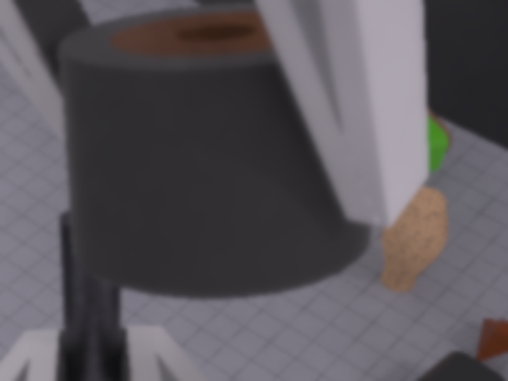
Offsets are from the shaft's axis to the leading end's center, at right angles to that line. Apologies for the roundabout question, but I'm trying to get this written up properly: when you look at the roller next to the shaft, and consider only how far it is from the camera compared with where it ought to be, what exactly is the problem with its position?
It's too close to the camera

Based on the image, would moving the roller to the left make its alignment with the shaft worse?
No

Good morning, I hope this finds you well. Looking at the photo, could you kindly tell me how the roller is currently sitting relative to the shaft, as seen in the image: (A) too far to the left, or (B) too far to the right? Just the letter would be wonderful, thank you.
B

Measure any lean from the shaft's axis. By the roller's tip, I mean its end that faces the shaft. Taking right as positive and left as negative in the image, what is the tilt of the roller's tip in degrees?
1.8°

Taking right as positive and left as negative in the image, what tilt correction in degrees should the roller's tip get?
-1.8°
